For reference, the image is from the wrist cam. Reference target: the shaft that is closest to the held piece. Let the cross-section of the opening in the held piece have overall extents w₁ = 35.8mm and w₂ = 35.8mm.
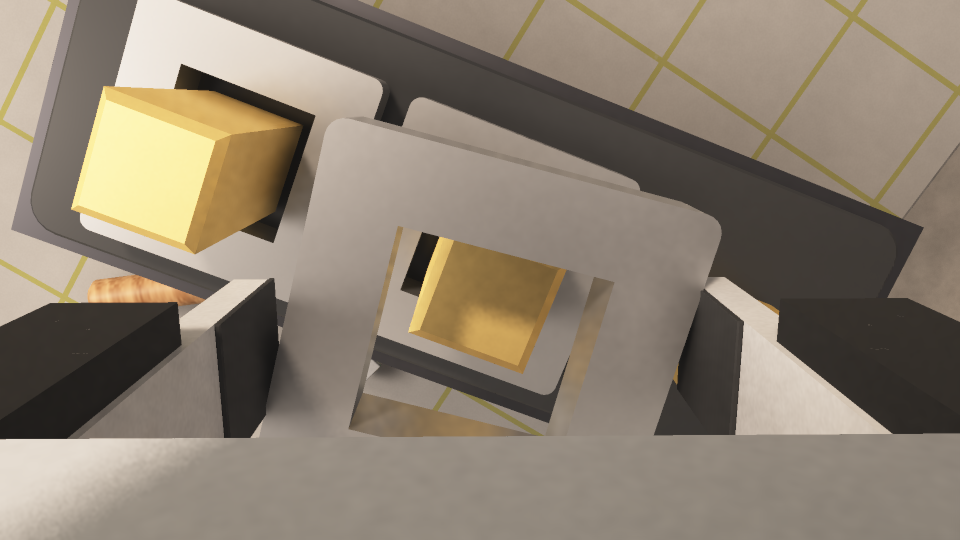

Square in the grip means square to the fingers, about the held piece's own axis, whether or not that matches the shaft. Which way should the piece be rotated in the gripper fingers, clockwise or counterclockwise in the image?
Counterclockwise
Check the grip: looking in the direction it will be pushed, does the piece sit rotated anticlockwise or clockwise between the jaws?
It sits rotated clockwise between the jaws.
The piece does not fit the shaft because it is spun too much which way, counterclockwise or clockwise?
counterclockwise
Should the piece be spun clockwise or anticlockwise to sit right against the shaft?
clockwise
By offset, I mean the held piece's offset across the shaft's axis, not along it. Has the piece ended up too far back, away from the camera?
Yes
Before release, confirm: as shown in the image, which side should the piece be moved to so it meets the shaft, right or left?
Right
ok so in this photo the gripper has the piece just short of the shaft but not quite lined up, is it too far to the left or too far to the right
too far to the left
